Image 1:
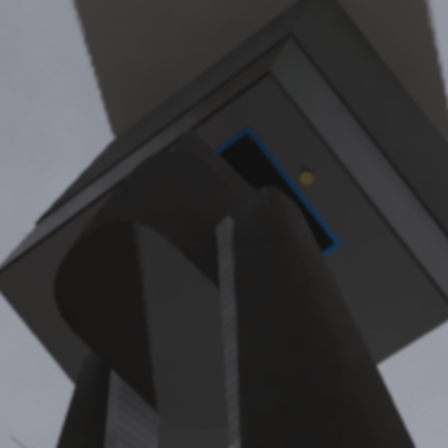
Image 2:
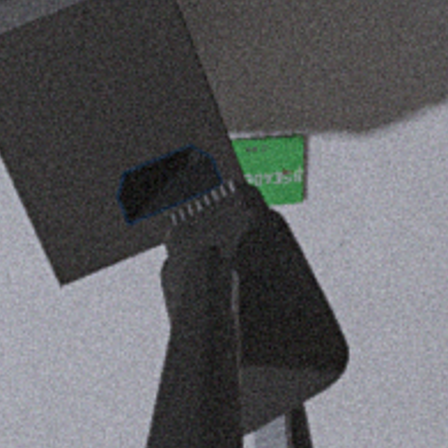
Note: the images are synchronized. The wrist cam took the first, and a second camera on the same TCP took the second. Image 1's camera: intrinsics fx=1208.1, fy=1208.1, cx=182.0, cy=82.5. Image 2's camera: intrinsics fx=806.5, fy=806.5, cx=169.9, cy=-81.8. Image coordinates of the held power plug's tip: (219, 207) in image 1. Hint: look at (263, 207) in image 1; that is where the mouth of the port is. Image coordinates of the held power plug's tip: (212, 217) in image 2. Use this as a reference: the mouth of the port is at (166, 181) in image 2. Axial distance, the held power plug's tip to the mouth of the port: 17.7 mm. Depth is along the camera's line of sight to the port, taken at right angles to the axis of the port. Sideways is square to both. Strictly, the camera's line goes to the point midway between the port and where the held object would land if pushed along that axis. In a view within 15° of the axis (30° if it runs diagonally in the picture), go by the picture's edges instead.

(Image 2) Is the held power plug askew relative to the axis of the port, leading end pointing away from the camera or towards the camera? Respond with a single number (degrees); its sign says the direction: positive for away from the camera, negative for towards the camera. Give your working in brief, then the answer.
If it were straight, the held power plug would be seen about 32° from end-on
It's seen about 35° from end-on
Its tail end leans 35 - 32 = 3° away from the camera, so its leading end points towards the camera
Answer: -3
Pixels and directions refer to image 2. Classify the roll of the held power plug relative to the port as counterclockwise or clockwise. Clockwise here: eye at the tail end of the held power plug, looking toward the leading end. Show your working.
Across its leading end, its midline runs from (166, 244) to (259, 190)
Matched to the port, that would run from (162, 238) to (262, 196)
So it's rolled about 8° counterclockwise
Answer: counterclockwise
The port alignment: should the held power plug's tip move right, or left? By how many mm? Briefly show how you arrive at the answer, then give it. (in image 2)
Leading end at (212, 217), port at (166, 181)
Gap along the axis ≈ 17.7 mm
Pushed straight in, it lands at (197, 173)
Its miss has a component of 32.1 px right
Scale that way ≈ 4.62 px/mm
Offset = 32.1 / 4.62 = 6.9 mm
Answer: 6.9 mm left
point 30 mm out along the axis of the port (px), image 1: (229, 285)
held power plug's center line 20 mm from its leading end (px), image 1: (195, 257)
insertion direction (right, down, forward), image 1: [0.21, -0.23, 0.95]
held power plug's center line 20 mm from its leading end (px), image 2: (236, 283)
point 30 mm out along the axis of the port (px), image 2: (188, 263)
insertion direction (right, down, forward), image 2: [-0.14, -0.18, 0.98]
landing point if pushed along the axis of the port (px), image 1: (240, 168)
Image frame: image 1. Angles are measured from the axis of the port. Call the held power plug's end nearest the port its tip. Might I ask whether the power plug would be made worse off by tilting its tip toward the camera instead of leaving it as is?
No
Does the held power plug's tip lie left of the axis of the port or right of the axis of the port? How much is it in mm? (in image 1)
5.6 mm left
